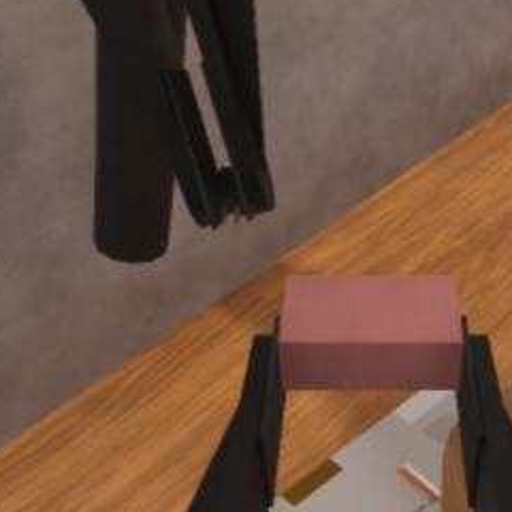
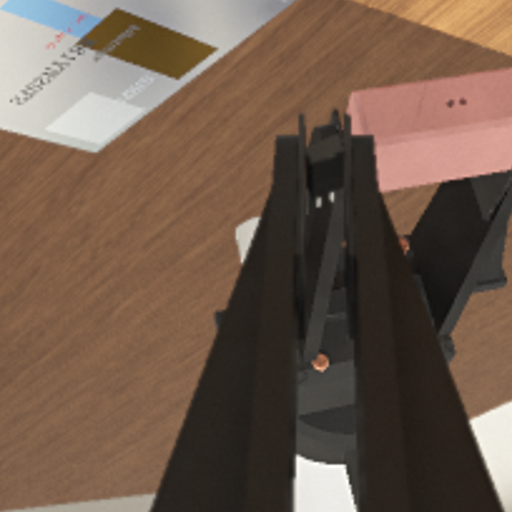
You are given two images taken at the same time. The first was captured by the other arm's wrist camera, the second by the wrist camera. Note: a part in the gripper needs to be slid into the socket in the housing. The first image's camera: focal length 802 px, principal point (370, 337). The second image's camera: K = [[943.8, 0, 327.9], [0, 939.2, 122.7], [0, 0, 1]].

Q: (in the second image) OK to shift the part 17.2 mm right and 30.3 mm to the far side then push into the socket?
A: No. Tilt the part's tail end 5° right and 3° to the far side, pivoting on its tip. Roll it 13° clockwise, as seen from its tail end. Then make that move, and slide it straight in.
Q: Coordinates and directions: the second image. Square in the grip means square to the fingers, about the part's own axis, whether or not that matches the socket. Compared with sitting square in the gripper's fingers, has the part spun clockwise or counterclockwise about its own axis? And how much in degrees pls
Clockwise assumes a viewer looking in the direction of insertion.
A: Hard to tell from this view: probably between 20° counterclockwise and 56° counterclockwise. I'd look again from closer, or from another side.
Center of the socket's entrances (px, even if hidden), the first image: (379, 295)
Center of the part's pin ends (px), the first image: (230, 224)
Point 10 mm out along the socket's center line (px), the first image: (379, 268)
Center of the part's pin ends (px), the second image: (324, 201)
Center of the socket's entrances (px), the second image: (456, 102)
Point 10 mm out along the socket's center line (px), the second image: (467, 74)
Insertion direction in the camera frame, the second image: [-0.10, 0.49, 0.86]
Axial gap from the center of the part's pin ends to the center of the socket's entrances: 1.8 mm
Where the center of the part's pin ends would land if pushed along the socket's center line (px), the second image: (324, 205)
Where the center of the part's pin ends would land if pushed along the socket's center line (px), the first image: (229, 229)
